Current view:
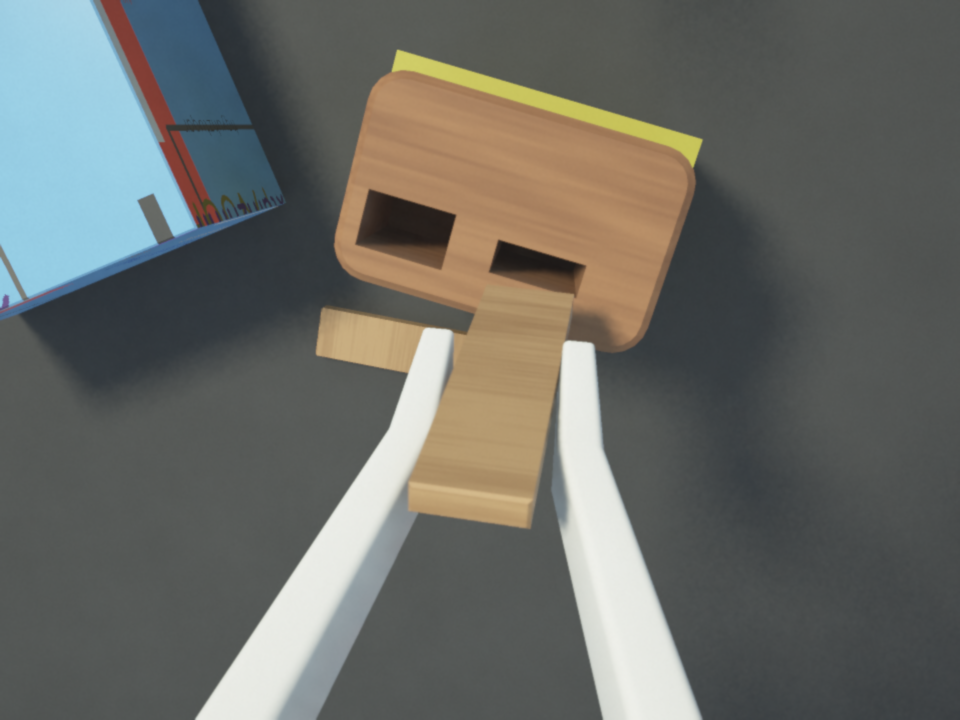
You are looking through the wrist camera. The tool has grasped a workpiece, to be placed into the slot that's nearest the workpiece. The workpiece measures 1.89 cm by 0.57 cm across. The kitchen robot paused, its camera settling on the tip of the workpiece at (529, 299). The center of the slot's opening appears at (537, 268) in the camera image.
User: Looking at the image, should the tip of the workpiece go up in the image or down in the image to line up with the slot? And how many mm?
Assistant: up, 4.5 mm
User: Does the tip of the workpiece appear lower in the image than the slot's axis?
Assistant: yes
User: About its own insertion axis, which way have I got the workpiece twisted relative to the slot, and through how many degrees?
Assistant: Counterclockwise, through 12 degrees.
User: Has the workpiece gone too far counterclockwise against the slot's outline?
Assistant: Yes
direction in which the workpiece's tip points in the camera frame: [0.18, -0.49, 0.85]
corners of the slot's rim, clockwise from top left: (498, 239), (586, 265), (576, 298), (488, 272)
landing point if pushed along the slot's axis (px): (531, 288)
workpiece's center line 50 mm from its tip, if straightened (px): (520, 355)
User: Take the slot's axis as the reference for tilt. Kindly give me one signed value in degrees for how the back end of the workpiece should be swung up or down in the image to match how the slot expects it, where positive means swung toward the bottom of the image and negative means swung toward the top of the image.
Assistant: -15°
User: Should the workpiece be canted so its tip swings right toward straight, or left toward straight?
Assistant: Left
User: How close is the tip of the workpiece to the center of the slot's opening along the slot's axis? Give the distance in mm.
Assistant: Hard to tell when looking along the axis: roughly 4 to 27 mm. A side view would help.
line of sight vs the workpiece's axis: 26°
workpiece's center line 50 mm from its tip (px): (492, 425)
